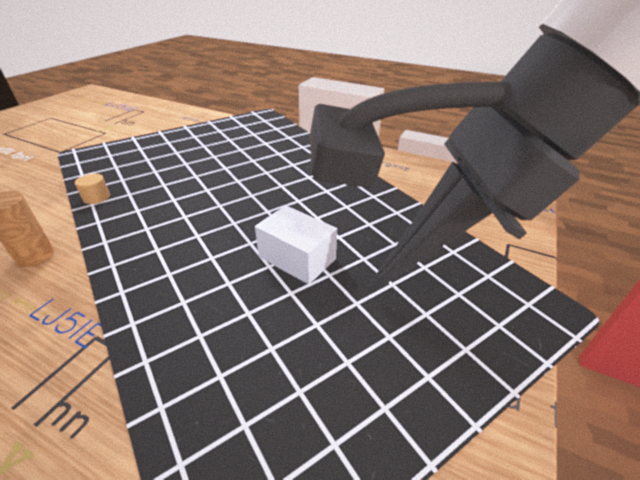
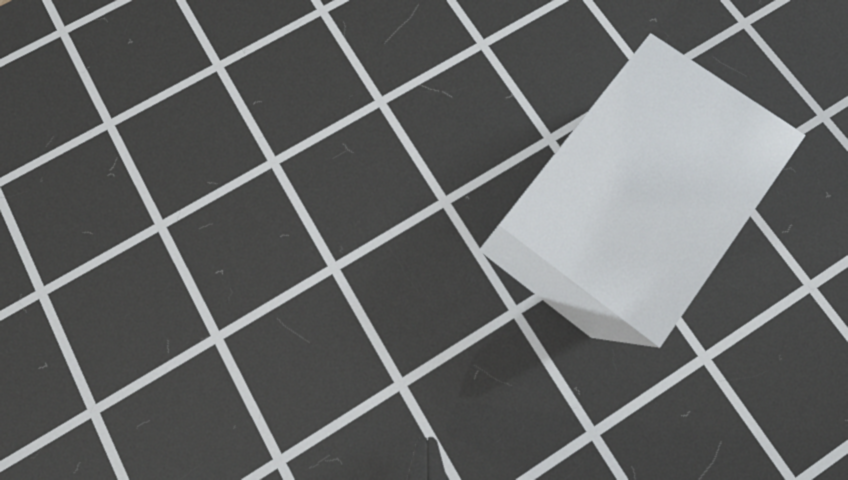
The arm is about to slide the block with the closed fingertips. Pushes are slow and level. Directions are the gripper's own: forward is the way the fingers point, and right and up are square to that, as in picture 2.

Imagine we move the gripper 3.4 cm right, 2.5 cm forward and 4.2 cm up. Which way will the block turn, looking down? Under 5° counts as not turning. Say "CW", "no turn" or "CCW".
no turn

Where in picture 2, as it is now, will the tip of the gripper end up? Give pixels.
[546, 264]
